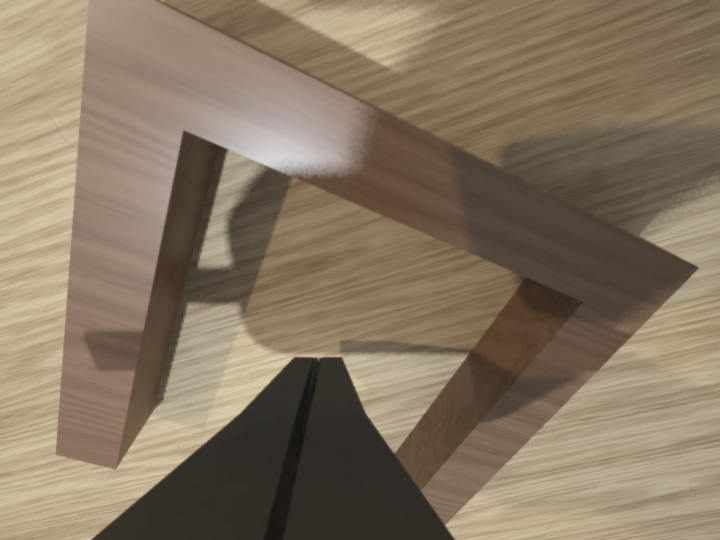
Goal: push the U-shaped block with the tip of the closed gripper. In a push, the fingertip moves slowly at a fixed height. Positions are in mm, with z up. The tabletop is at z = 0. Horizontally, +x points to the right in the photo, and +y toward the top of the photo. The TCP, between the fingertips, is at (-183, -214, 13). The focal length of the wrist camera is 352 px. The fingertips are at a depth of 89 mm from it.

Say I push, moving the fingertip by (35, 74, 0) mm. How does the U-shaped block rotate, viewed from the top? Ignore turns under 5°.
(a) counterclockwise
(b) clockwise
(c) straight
c

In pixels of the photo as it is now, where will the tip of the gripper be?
(518, 8)

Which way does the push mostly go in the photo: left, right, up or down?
up

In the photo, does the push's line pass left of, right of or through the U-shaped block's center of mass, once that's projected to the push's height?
Through it

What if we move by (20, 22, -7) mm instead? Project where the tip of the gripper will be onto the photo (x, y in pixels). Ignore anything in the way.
(401, 277)

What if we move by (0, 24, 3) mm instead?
(311, 289)
